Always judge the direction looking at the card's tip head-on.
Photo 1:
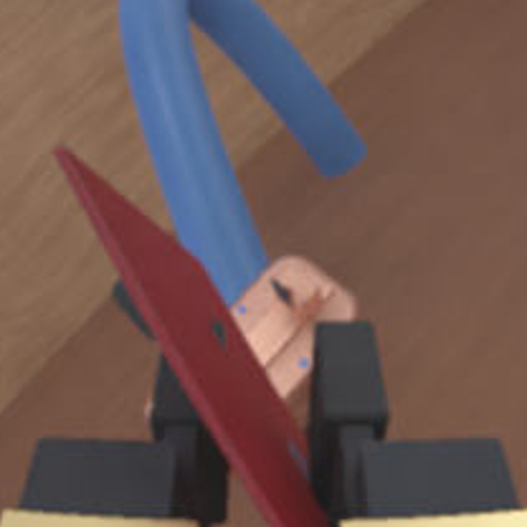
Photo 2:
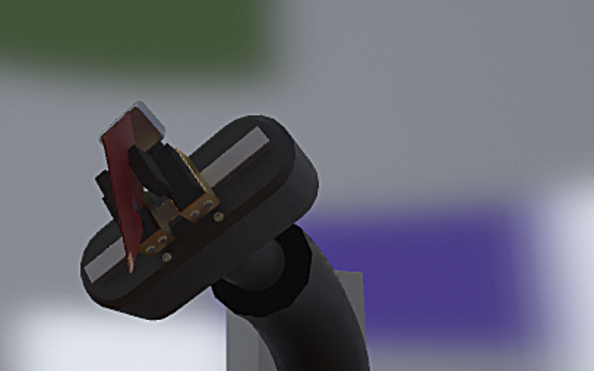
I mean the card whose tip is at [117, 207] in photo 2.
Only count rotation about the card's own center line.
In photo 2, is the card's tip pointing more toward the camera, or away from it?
Toward

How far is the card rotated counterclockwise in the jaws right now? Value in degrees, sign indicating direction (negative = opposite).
-31

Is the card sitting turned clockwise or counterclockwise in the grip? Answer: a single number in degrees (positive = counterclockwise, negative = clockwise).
-31
